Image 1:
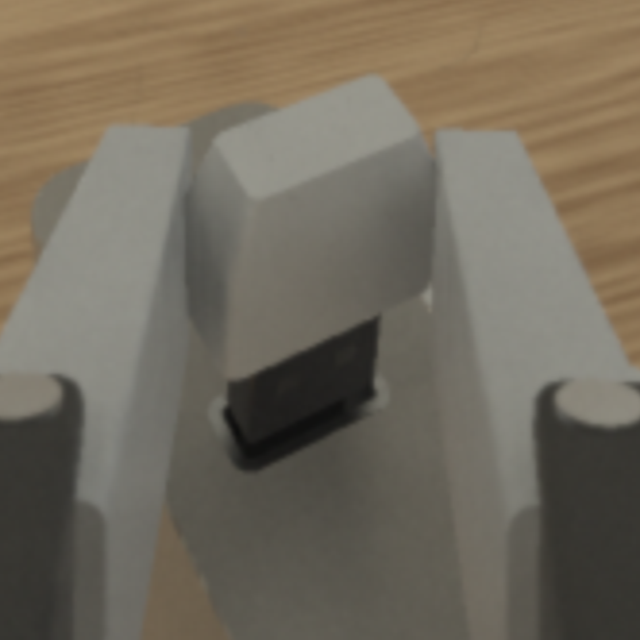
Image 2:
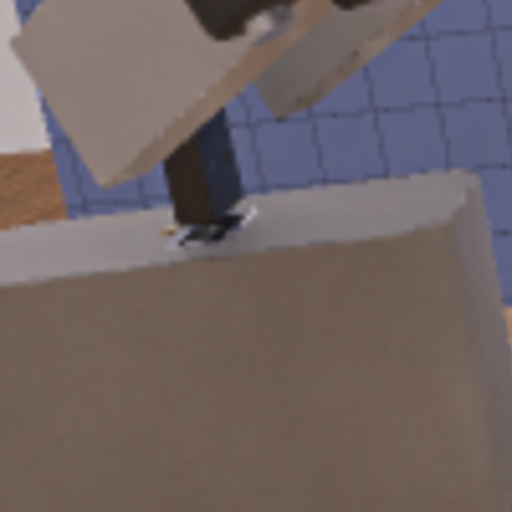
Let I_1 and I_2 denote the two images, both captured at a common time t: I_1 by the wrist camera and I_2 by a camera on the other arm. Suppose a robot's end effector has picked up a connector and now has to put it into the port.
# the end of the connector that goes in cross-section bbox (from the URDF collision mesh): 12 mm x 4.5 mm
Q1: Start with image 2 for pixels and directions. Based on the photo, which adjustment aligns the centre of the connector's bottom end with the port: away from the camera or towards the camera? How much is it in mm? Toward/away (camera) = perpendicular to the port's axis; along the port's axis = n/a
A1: Away, 0.2 mm

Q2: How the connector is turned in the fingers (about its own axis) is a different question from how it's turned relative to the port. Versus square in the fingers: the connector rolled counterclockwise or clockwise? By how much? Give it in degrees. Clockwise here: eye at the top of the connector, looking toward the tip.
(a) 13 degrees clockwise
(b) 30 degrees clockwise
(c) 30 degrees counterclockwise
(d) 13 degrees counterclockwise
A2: c

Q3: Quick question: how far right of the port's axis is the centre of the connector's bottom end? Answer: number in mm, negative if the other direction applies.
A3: 0.2

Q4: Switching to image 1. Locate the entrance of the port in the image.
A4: [299, 403]

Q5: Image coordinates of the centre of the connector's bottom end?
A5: [300, 392]

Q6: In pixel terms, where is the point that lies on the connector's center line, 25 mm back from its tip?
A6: [315, 180]

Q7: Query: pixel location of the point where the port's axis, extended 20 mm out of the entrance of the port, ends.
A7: [310, 238]

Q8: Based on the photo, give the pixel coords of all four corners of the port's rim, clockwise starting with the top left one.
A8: [218, 409], [349, 347], [380, 396], [246, 463]

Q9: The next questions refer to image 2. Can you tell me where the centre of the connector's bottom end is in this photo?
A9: [212, 213]

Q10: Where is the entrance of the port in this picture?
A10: [213, 228]

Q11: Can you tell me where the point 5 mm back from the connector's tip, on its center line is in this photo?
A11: [202, 170]

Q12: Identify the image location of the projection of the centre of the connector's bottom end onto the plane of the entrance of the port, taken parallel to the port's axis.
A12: [215, 228]

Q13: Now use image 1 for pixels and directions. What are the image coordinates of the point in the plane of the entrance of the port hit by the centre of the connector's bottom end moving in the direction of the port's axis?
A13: [300, 406]
